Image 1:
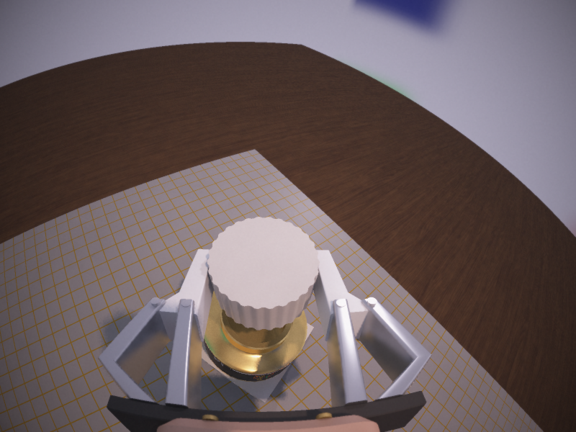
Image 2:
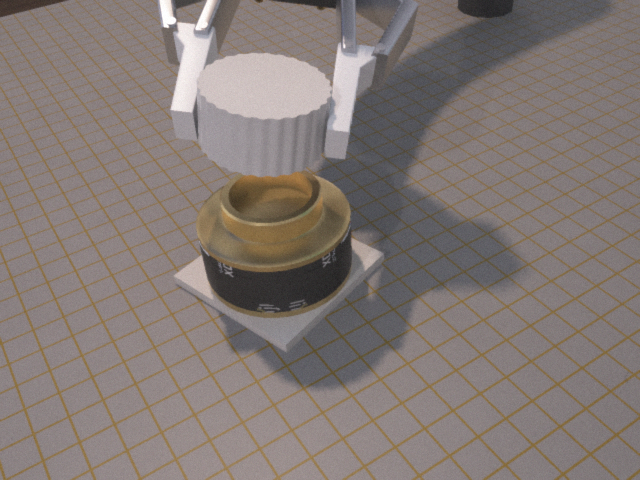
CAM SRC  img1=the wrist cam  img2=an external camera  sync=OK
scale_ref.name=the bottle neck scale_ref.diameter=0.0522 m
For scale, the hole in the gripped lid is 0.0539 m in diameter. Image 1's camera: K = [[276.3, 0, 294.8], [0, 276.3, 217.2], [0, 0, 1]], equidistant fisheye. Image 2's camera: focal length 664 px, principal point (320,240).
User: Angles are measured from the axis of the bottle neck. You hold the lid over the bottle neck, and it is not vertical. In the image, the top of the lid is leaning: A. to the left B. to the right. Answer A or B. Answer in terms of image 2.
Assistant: B
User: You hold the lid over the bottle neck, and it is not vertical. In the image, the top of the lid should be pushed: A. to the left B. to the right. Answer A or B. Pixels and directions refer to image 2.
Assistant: A
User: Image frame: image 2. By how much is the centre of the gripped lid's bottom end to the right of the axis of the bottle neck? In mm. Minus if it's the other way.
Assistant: -0.6
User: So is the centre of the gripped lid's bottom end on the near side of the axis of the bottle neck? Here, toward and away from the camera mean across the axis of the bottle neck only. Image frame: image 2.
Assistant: yes
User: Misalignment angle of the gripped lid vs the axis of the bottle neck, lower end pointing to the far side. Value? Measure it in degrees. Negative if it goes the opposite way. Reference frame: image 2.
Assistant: 2
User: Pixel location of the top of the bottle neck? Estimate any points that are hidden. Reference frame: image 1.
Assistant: (257,314)
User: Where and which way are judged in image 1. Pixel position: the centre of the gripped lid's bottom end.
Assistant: (263,284)
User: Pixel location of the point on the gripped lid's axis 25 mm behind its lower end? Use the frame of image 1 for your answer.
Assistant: (263,261)
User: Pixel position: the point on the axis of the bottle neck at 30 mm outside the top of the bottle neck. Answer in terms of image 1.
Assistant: (263,295)
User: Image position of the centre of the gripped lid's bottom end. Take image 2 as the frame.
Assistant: (262,139)
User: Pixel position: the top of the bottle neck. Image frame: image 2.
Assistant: (270,192)
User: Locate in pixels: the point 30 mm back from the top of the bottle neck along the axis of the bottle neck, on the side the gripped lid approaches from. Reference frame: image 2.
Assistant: (264,141)
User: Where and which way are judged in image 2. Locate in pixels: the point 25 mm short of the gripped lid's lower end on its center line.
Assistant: (264,91)
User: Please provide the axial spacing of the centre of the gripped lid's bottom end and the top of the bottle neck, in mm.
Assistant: 34.1 mm
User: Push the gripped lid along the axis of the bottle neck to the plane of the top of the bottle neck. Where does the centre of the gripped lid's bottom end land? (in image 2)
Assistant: (270,197)
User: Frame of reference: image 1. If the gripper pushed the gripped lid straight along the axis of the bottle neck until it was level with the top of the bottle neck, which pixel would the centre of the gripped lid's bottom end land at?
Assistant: (256,307)
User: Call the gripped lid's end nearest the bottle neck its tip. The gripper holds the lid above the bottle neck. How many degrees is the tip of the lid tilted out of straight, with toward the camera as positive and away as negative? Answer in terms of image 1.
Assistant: -2°
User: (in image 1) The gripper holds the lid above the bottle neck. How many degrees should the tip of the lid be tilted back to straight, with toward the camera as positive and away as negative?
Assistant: +2°
